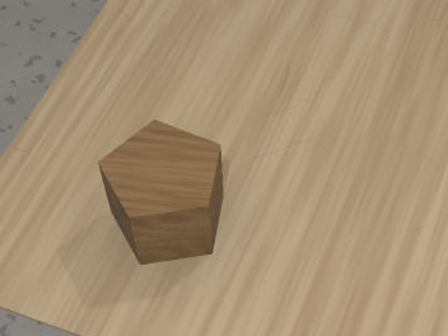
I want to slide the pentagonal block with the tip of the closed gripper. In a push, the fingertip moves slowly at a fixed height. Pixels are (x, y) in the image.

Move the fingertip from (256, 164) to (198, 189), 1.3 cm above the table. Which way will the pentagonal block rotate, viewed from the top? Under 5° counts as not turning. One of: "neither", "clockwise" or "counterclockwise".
neither
